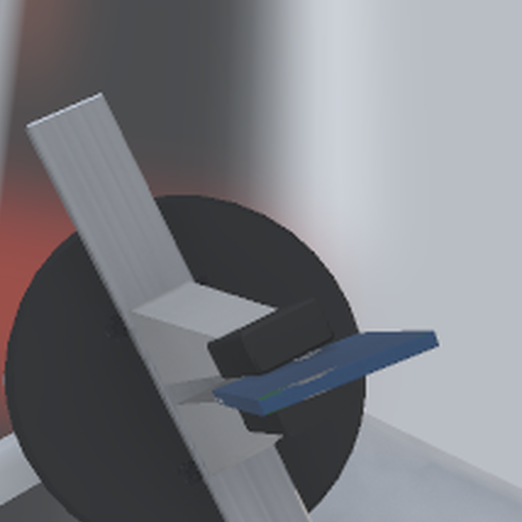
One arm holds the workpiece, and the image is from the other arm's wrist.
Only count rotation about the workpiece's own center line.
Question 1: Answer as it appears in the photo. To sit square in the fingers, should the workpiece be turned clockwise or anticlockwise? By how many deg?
anticlockwise, 5 degrees

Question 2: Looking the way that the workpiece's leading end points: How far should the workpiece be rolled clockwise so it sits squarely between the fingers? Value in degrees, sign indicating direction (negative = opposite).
5
